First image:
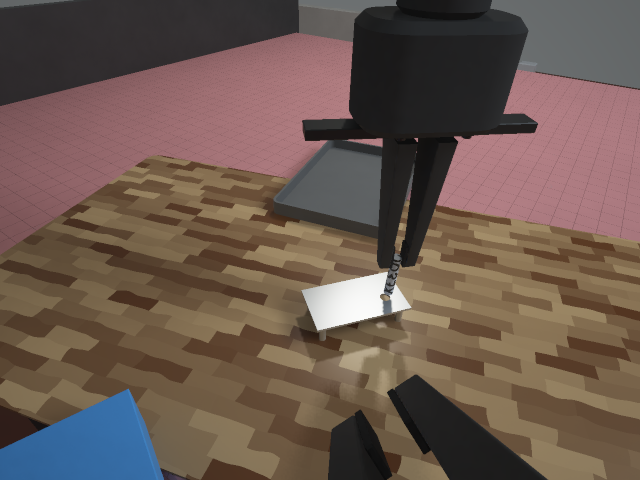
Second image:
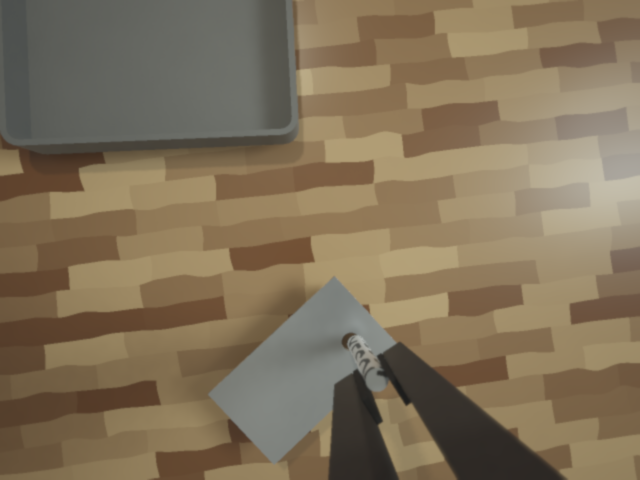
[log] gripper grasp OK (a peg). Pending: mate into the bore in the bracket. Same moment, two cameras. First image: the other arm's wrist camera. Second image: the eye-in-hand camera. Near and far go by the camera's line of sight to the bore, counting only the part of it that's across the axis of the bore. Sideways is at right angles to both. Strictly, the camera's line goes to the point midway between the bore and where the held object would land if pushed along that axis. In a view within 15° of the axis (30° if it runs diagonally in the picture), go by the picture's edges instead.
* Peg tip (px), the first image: (388, 291)
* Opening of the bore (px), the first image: (385, 297)
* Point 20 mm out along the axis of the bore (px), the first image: (388, 276)
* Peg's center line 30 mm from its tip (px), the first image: (395, 260)
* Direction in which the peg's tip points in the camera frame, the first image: [-0.07, 0.79, 0.61]
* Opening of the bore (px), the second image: (350, 341)
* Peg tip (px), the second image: (356, 344)
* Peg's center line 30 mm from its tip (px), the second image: (374, 375)
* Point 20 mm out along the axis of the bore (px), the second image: (357, 360)
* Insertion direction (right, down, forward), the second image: [-0.04, 0.02, 1.00]
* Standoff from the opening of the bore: 5.2 mm
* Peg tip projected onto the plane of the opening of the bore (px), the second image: (354, 339)
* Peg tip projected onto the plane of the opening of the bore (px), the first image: (387, 297)
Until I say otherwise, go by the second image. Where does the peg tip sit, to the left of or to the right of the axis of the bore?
Right
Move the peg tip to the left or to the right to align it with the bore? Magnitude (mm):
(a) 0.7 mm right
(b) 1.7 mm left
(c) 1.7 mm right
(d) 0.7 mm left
b
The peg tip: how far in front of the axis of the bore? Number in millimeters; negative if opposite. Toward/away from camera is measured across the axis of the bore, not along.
0.1
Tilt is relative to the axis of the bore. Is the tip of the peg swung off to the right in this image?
No.
